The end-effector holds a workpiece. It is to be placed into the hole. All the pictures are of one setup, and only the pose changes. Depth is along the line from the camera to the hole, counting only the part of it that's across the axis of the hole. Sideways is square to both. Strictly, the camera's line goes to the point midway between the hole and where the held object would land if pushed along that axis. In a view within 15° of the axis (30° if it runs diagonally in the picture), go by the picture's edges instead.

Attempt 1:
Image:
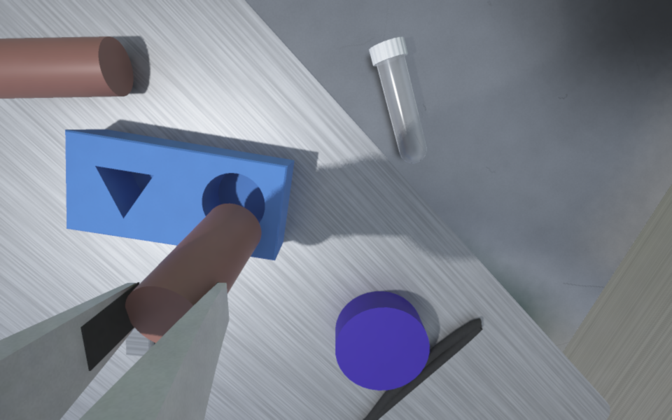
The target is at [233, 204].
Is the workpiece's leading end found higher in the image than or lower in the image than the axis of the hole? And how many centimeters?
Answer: 1.23 cm lower
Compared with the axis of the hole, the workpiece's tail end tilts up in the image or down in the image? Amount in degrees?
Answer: 13° down

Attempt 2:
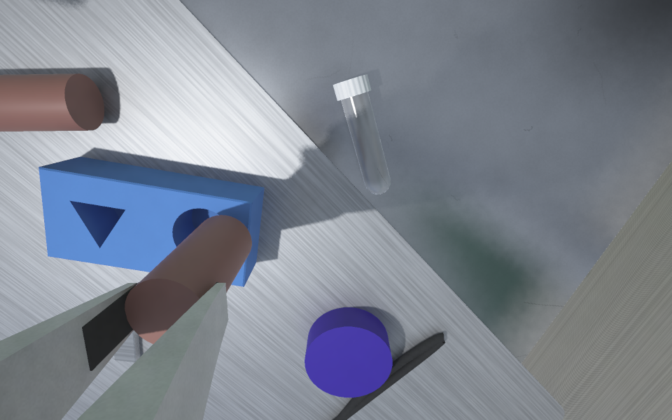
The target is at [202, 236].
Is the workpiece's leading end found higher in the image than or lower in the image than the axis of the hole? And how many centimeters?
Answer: 0.08 cm higher
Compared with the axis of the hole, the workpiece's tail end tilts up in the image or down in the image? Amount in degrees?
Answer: 0°

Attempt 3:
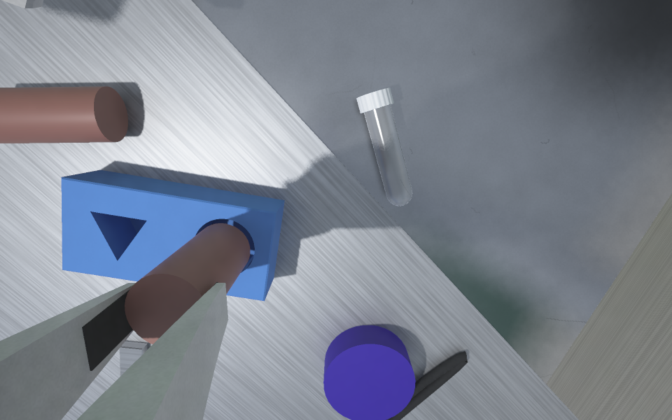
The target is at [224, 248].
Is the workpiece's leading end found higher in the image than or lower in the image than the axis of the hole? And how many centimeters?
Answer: 0.00 cm
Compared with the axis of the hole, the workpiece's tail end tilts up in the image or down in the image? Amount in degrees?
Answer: 0°

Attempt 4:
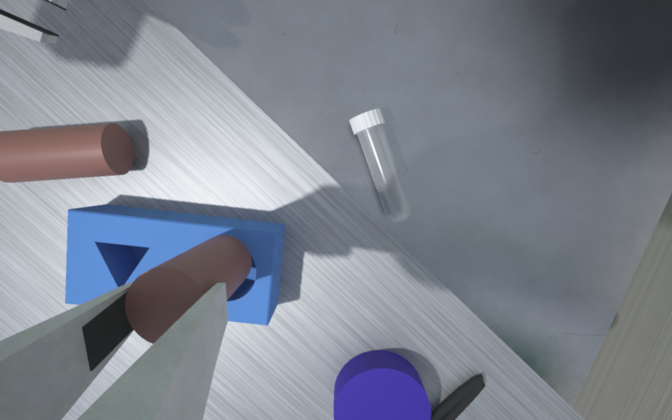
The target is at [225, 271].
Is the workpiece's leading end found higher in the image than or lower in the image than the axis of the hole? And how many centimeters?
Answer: 0.56 cm higher
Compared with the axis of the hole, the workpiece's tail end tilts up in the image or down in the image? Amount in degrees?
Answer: 0°

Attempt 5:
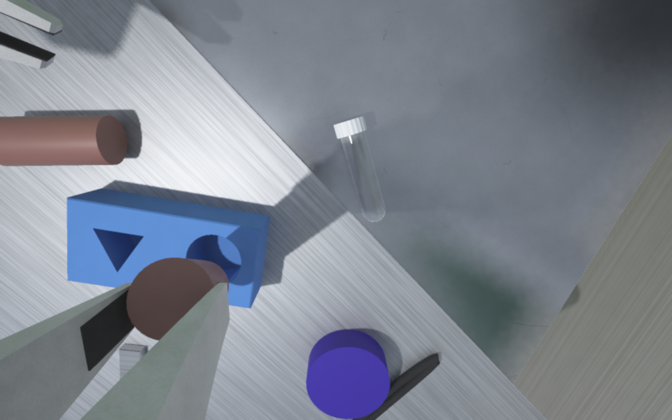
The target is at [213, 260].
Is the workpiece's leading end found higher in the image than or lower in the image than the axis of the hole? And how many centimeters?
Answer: 0.57 cm lower
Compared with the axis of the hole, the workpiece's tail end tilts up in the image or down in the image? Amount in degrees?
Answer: 22° up

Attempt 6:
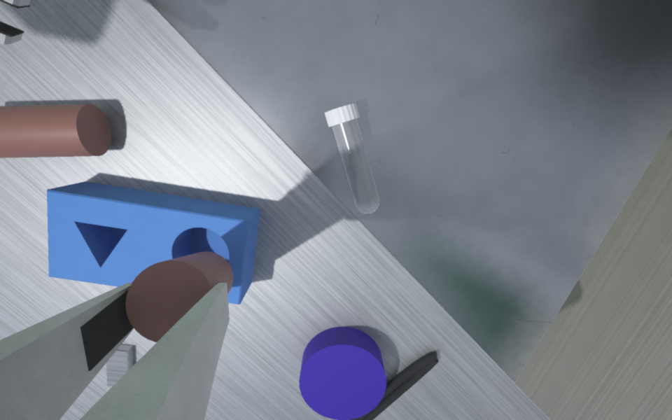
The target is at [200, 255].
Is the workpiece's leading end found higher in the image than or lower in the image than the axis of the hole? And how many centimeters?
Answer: 0.81 cm lower
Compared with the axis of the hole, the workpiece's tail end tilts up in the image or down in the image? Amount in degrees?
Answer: 17° up

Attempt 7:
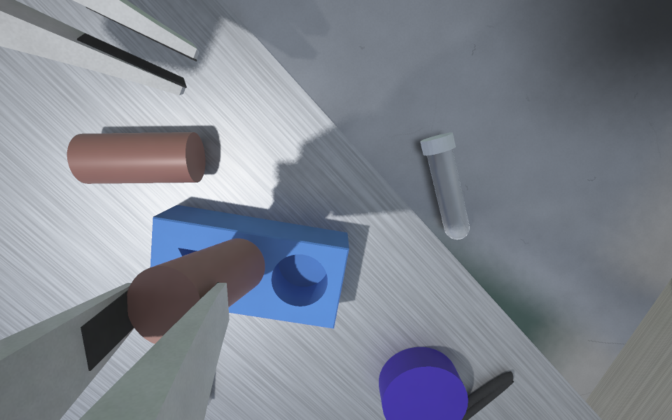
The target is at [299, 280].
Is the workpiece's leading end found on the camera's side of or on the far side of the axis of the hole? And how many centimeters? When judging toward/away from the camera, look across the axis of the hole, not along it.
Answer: 0.13 cm to the camera's side
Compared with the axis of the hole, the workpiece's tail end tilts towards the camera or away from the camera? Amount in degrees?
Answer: 5° towards

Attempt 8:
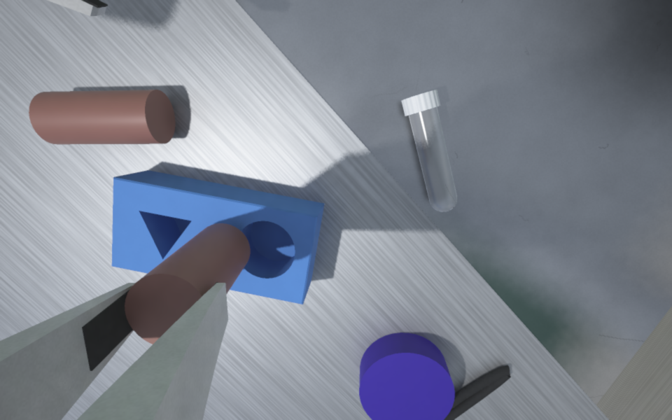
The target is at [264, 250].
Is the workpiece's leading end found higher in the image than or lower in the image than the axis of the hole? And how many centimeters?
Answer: 0.13 cm higher
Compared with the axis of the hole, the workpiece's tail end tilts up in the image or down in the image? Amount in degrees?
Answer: 0°
